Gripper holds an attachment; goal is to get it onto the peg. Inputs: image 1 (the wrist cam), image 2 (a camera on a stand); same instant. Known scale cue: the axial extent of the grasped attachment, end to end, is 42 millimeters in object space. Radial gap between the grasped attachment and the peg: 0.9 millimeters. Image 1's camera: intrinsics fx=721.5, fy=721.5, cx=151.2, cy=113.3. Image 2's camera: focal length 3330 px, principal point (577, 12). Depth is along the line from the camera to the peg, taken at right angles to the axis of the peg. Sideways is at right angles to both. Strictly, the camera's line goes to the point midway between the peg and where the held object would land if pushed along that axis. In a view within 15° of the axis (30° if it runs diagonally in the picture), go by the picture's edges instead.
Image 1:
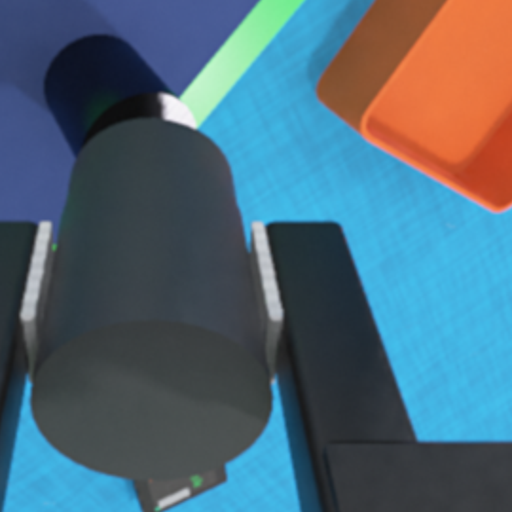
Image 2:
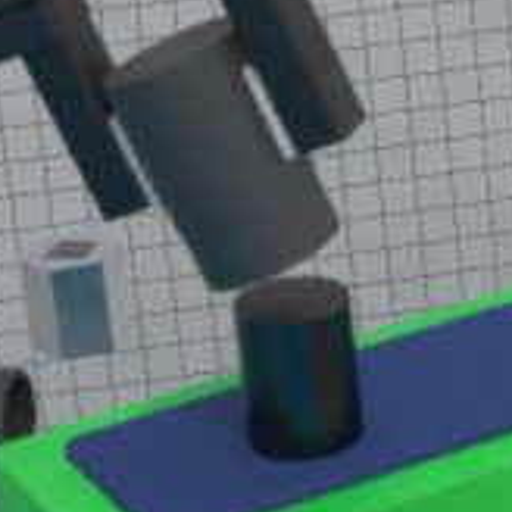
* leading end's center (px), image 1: (151, 187)
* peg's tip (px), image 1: (140, 148)
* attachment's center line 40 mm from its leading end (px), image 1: (151, 391)
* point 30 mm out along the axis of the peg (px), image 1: (212, 253)
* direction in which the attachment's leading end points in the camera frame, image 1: [0.00, -0.51, 0.86]
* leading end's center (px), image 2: (274, 255)
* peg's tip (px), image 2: (291, 299)
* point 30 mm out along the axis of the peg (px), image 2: (273, 147)
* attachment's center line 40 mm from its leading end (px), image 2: (177, 61)
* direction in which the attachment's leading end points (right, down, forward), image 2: [0.41, 0.88, 0.22]
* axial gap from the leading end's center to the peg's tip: 9.5 mm
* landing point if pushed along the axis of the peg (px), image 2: (280, 303)
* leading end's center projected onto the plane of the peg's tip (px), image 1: (132, 158)

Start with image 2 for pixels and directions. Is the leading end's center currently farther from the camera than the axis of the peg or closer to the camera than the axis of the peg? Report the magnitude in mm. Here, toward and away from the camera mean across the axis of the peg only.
closer, 1.0 mm

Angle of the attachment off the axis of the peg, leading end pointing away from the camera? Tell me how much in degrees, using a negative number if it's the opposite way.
-7

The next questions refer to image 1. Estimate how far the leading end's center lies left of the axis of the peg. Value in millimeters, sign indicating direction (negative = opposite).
+2.1

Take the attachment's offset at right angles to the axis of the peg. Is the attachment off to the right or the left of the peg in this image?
The left
